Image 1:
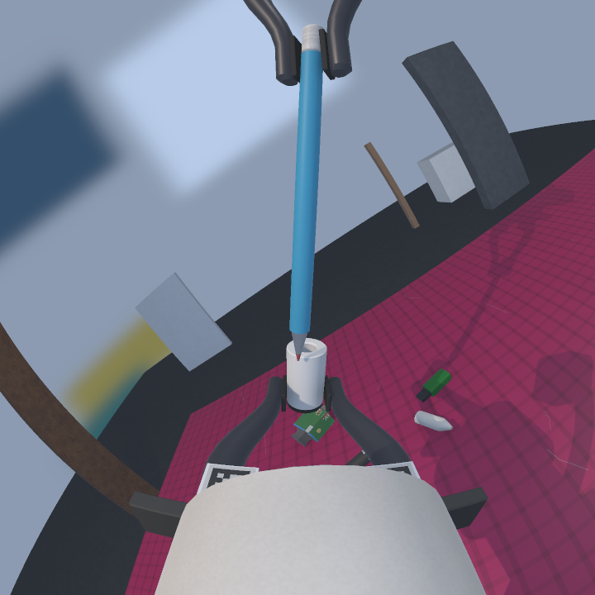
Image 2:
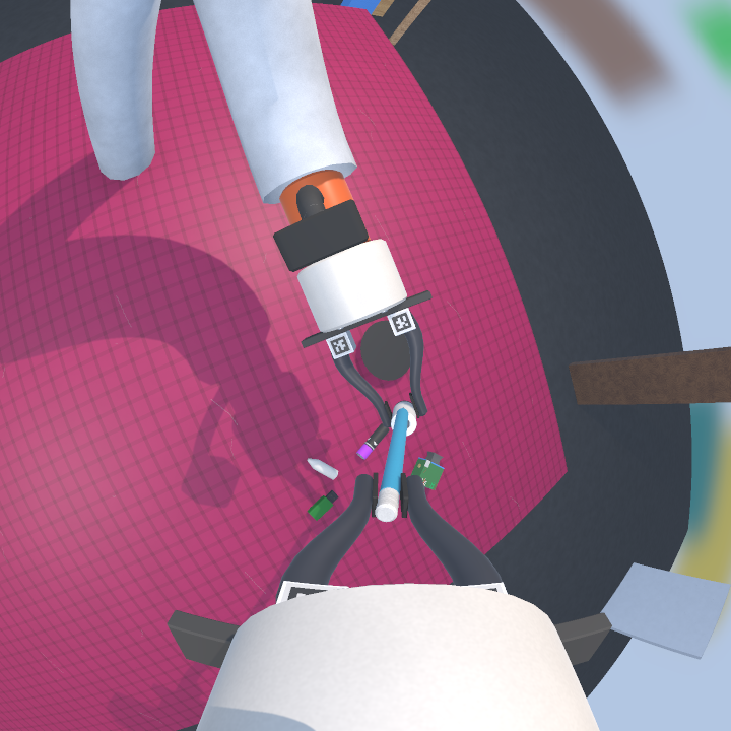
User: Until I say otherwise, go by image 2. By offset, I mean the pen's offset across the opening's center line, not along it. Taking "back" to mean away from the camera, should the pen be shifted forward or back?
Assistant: back
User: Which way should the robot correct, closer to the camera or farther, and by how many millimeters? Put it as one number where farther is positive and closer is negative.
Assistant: +13.3 mm
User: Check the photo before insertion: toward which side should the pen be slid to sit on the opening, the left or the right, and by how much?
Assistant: The right, 1.1 mm
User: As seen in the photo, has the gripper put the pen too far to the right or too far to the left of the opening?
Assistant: It has put it too far to the left.
